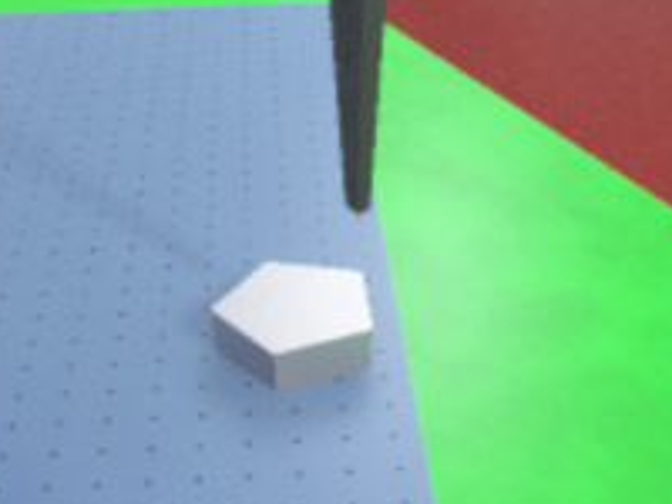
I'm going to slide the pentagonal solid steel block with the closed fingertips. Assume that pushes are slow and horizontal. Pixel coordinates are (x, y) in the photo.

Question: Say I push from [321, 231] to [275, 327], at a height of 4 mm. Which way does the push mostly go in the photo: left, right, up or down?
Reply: down

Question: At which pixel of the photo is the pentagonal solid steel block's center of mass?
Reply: [297, 323]

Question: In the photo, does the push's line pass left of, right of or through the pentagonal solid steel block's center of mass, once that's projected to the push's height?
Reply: Left of it

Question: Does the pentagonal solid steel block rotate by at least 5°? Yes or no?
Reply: Yes
